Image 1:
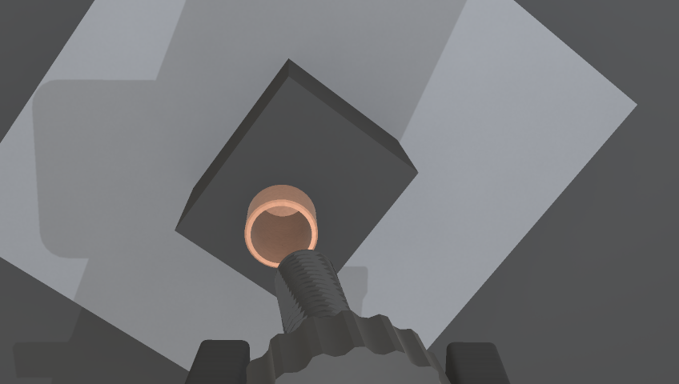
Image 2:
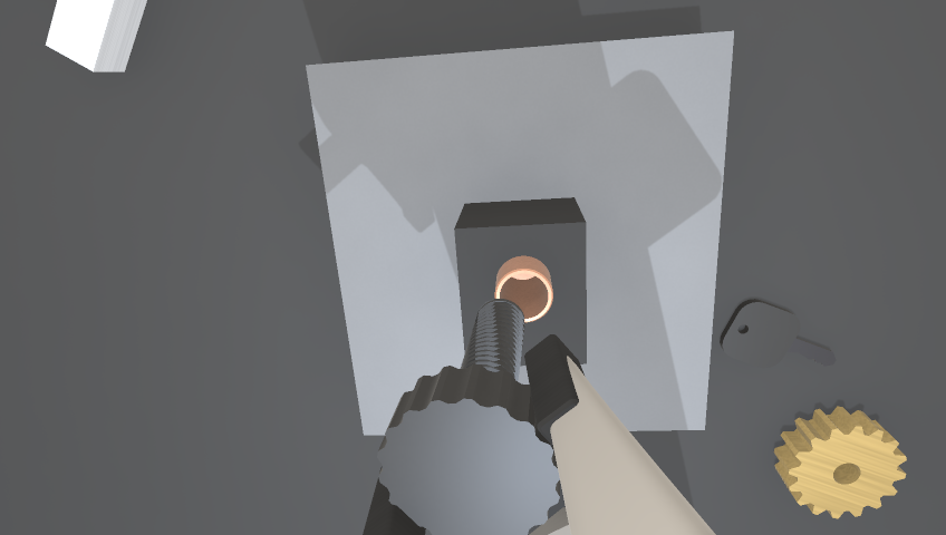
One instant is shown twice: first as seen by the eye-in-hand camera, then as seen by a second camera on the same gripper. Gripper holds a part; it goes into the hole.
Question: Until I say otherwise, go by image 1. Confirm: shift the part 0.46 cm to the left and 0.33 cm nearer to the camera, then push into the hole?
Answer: Not yet. Tilt the part's tail end 5 degrees to the left, pivoting on its tip. Then make that move, and slide it straight in.
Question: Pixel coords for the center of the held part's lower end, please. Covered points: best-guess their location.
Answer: [304, 276]
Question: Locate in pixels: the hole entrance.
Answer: [281, 235]
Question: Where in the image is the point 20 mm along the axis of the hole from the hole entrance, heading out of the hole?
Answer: [280, 273]
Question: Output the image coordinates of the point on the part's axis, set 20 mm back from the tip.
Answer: [318, 324]
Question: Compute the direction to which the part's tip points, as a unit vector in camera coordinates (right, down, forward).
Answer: [-0.16, -0.28, 0.95]
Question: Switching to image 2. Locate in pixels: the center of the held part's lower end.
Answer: [501, 319]
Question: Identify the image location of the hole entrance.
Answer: [523, 296]
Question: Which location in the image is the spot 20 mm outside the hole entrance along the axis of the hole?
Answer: [524, 328]
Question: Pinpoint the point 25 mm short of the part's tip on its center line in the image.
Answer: [488, 376]
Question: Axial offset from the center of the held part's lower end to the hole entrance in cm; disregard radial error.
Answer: 1.43 cm
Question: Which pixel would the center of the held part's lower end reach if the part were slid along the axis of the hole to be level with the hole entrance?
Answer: [502, 297]
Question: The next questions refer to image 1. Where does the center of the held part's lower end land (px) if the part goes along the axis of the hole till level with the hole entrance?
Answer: [303, 249]
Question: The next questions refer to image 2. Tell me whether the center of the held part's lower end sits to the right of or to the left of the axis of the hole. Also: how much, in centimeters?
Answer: Left, 0.56 cm
